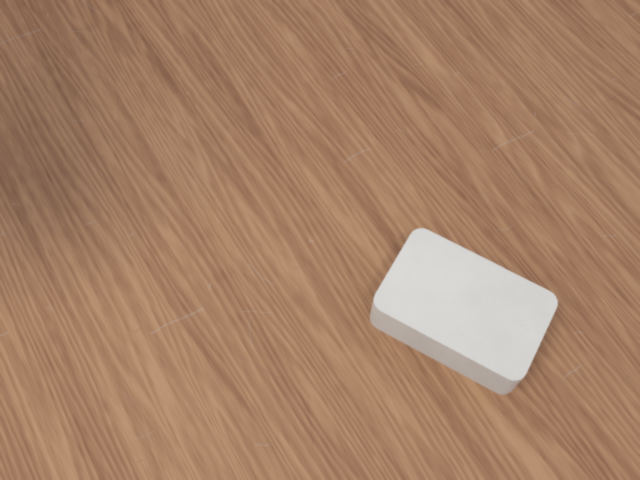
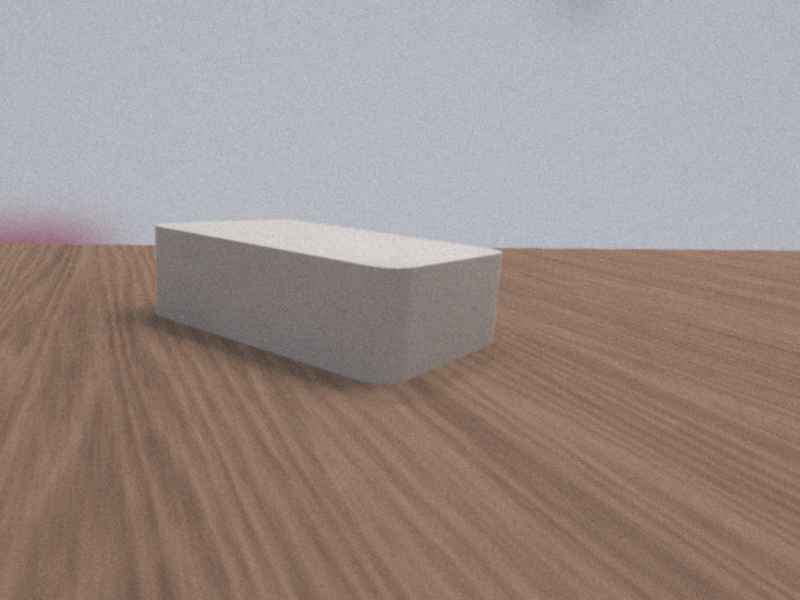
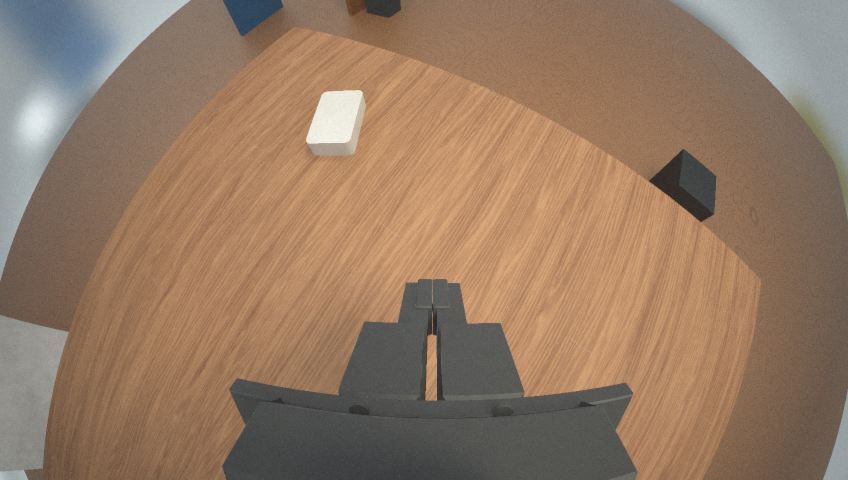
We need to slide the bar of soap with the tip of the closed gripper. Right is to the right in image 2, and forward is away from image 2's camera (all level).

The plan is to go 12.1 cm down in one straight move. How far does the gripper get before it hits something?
All the way
